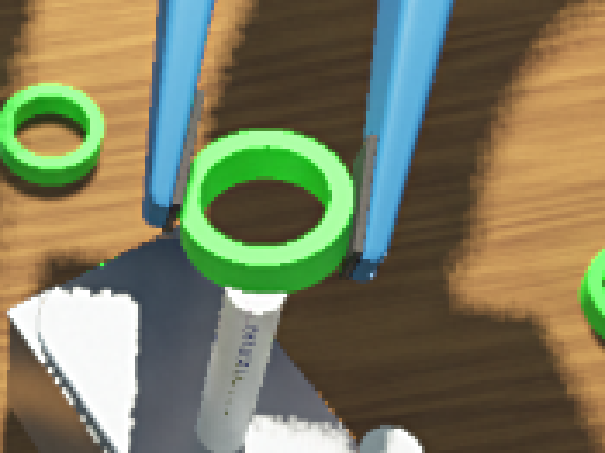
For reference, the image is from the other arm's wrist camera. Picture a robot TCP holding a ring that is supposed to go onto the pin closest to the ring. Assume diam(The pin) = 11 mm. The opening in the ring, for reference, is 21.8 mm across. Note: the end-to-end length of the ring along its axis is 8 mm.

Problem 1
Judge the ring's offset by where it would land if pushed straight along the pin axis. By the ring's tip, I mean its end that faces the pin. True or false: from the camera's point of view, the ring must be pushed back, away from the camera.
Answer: True

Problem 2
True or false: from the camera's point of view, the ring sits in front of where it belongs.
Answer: True

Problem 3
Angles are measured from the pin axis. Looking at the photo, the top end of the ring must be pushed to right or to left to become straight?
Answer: right

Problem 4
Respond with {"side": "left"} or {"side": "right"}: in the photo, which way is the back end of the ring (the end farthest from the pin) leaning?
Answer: {"side": "left"}
